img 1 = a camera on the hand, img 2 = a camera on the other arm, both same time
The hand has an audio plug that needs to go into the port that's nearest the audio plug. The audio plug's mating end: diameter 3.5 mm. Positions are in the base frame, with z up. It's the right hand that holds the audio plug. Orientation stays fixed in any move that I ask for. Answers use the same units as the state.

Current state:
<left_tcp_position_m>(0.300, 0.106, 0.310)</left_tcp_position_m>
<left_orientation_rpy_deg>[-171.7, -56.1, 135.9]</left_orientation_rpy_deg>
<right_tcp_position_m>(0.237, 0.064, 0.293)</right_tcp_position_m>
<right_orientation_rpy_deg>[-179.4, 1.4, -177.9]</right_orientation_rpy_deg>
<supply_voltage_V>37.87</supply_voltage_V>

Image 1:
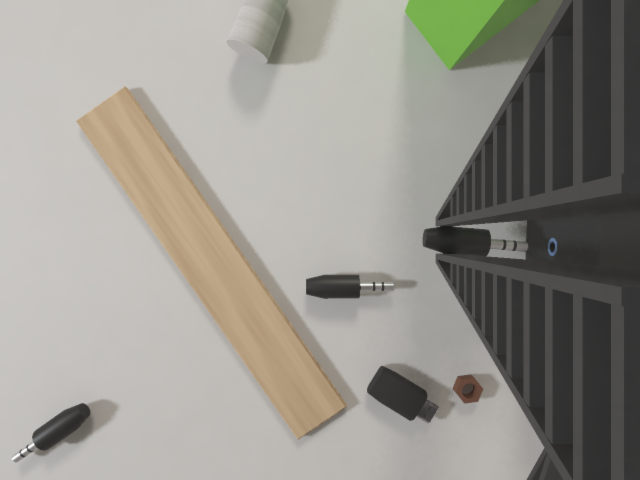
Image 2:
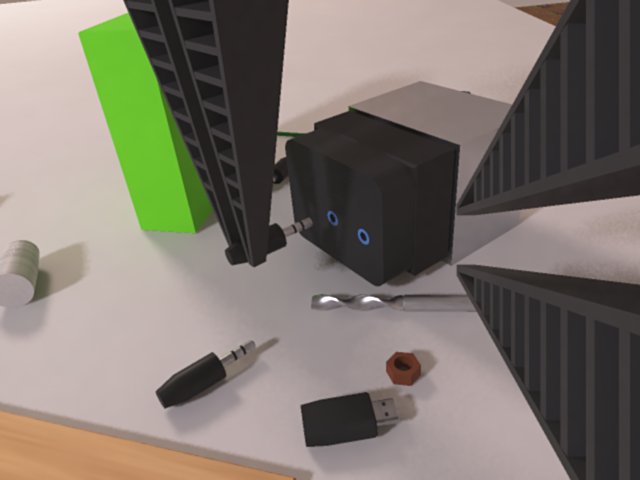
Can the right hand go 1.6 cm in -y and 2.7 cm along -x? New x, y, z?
(0.210, 0.048, 0.293)
